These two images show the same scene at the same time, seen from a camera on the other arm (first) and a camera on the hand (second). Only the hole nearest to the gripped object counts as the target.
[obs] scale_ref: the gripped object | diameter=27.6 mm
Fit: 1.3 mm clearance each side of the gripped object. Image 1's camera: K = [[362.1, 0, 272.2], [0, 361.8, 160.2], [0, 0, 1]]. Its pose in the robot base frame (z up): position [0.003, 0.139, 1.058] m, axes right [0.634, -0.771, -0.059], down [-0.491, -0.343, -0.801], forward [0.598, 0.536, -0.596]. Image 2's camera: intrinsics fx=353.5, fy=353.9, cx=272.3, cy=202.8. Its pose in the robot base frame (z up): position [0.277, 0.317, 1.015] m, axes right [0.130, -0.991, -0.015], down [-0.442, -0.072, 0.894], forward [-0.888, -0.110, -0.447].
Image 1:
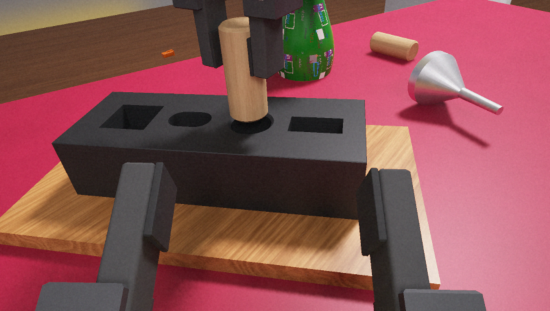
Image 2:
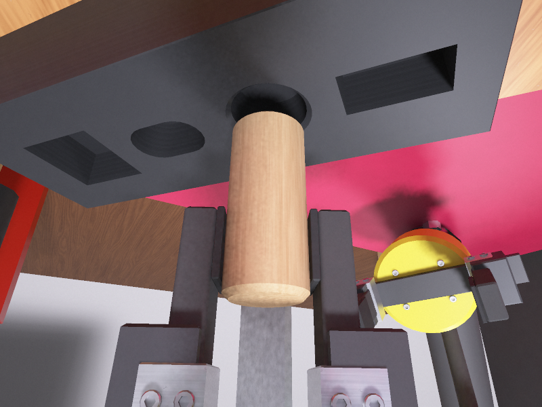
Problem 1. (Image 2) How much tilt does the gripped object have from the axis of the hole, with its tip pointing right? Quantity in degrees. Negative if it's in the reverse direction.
-0.5
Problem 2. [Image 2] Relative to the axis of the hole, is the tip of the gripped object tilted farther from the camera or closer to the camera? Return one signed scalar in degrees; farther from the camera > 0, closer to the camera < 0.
0.0
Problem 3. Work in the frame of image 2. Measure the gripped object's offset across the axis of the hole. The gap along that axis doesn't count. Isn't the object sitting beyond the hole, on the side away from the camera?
Yes
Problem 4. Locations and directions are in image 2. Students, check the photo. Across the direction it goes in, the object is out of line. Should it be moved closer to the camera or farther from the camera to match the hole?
Closer
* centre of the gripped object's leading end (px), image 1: (249, 113)
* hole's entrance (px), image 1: (250, 121)
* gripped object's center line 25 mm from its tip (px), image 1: (245, 82)
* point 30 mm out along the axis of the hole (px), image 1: (246, 84)
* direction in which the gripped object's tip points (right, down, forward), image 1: [0.05, 0.80, 0.60]
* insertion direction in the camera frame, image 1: [0.06, 0.80, 0.60]
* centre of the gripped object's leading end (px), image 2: (268, 131)
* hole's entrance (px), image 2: (268, 115)
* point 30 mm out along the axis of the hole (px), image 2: (267, 181)
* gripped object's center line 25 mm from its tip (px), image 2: (267, 187)
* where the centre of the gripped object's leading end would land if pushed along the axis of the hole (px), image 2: (268, 117)
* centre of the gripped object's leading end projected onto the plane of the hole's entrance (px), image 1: (250, 122)
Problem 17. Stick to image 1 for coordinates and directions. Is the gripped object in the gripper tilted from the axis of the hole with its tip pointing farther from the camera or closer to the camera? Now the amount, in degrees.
0.3 deg farther
